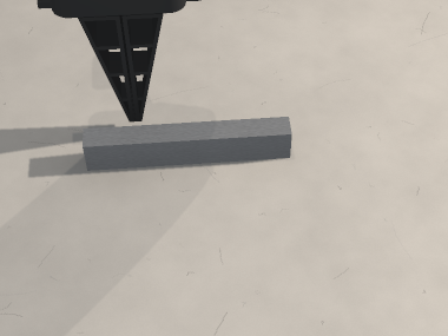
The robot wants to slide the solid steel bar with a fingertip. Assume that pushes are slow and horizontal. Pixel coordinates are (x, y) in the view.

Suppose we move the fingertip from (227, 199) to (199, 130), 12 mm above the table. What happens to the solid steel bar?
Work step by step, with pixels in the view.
In the view, it goes mostly up.
The center of mass is at (188, 143).
The push's line passes right of the center of mass.
Pushing up, right of the center of mass, turns it counterclockwise.
Answer: It slides, and turns counterclockwise by about 20° (seen from above).
